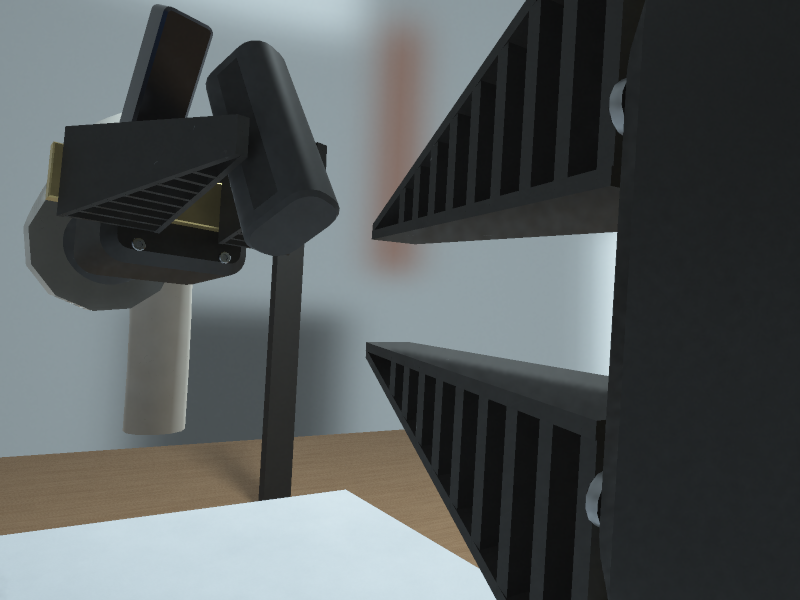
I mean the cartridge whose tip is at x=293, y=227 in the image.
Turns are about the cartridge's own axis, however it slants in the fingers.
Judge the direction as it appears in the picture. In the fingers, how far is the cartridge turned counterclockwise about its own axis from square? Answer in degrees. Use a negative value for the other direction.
-19

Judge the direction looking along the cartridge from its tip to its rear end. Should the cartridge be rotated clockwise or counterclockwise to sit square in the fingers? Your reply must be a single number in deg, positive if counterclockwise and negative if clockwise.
19

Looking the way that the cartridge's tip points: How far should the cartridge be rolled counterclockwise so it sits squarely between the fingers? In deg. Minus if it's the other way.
-19

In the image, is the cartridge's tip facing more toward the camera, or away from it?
toward

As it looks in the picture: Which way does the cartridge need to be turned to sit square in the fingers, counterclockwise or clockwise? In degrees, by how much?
counterclockwise, 19°
